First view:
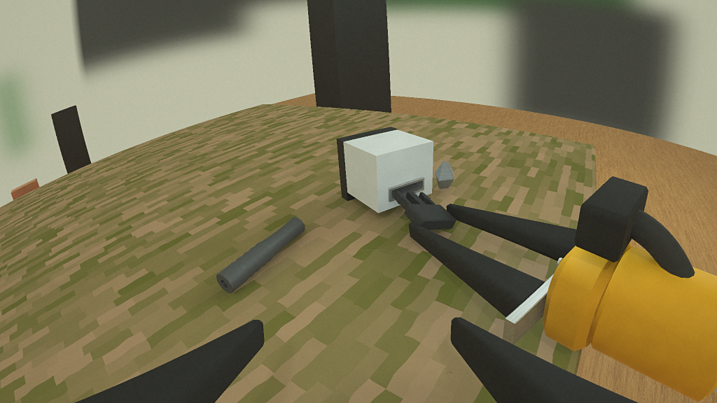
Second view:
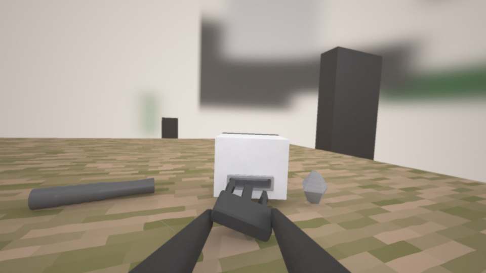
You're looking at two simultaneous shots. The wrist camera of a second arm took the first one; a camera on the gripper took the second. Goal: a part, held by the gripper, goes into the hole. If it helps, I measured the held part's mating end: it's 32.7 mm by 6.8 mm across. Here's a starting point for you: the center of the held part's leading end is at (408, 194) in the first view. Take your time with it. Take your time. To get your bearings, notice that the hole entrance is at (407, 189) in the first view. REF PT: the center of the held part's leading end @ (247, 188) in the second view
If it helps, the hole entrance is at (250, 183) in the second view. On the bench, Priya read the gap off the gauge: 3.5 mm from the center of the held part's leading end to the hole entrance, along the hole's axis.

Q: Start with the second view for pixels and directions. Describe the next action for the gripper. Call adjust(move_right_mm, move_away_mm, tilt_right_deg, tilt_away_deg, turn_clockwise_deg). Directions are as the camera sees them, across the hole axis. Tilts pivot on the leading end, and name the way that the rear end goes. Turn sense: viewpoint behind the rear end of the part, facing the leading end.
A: adjust(2.1, -3.0, 7, -10, -18)
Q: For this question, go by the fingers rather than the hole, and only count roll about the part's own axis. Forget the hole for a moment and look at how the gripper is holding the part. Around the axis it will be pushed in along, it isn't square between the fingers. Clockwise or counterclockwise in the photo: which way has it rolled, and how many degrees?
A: clockwise, 20.5 degrees
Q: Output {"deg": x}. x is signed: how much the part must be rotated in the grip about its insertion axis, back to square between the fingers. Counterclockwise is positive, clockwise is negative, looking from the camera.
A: {"deg": 20.5}
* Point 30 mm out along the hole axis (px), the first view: (432, 202)
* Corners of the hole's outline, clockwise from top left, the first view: (391, 190), (422, 180), (422, 188), (391, 199)
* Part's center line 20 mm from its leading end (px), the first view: (422, 208)
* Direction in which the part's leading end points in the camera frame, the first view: [-0.43, -0.54, 0.72]
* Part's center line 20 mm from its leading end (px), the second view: (244, 203)
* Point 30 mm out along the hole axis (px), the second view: (251, 197)
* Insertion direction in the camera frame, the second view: [0.01, -0.07, 1.00]
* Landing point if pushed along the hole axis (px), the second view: (247, 186)
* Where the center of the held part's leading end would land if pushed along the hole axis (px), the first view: (406, 193)
